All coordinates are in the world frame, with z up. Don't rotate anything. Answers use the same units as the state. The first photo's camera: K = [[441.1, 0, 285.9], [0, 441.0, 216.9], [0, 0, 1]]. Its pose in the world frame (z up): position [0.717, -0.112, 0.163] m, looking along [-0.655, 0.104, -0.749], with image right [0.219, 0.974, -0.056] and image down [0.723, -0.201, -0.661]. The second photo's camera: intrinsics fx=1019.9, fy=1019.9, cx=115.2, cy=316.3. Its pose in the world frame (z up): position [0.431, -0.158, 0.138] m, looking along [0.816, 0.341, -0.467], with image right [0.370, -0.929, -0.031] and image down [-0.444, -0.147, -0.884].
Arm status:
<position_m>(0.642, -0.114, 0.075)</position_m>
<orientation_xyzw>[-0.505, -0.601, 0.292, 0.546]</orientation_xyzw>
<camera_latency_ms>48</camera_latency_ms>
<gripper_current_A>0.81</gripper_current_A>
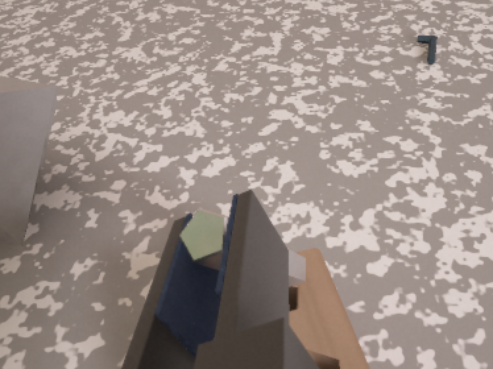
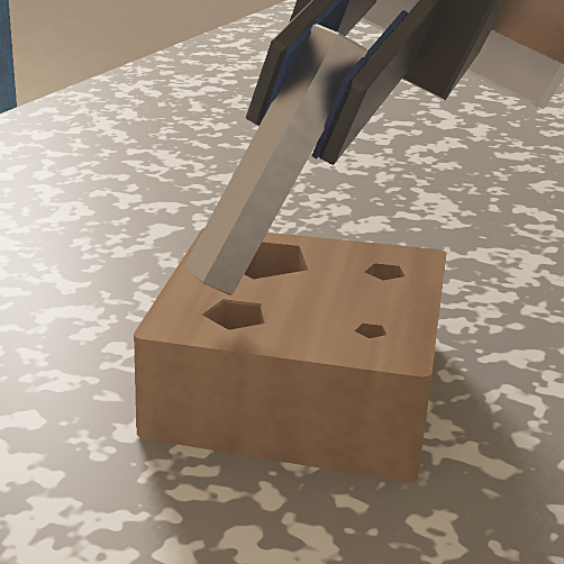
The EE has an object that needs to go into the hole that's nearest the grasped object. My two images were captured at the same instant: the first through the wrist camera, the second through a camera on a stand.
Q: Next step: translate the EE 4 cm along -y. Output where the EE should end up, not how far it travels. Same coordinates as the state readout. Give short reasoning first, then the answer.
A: Now at (0.642, -0.114, 0.075)
Move by (0.000, -0.040, 0.000)
x: 0.642 + 0.000 = 0.642
y: -0.114 - 0.040 = -0.154
z: 0.075 + 0.000 = 0.075
Answer: (0.642, -0.154, 0.075)
